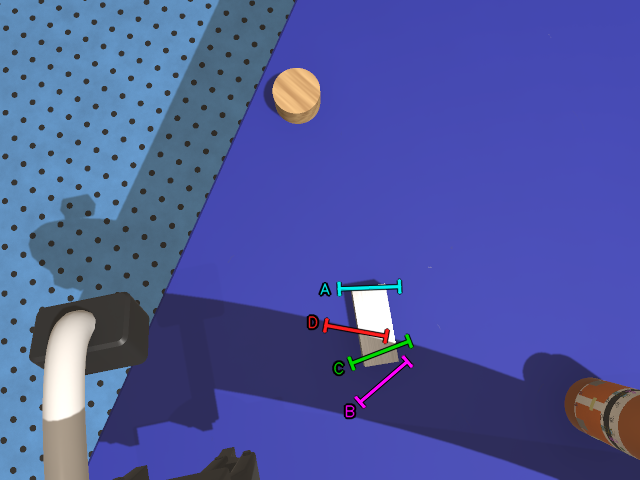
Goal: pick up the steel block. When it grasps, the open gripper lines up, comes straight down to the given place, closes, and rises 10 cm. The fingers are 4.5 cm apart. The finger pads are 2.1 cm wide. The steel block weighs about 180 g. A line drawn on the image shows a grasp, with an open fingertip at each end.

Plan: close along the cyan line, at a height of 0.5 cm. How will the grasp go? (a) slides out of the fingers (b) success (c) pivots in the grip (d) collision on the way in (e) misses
b
